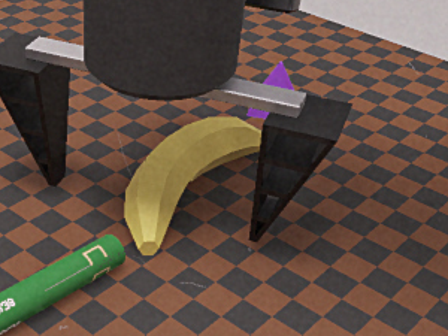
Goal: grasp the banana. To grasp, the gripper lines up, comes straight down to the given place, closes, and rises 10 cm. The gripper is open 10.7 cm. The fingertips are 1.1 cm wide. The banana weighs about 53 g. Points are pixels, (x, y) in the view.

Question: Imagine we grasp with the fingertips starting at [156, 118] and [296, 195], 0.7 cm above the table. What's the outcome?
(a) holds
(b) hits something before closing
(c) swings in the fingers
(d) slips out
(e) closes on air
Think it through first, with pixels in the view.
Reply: Way in: clear.
The fingers overlap it by 1.8 cm from their tips.
Width at the pads: 2.9 cm
Once gripped, the pads press on it about 10° from head-on.
Weight: about 53 g
Center of mass: [184, 166], 3.3 cm horizontally from the middle of where it's gripped
The pads can hold that.
Answer: a
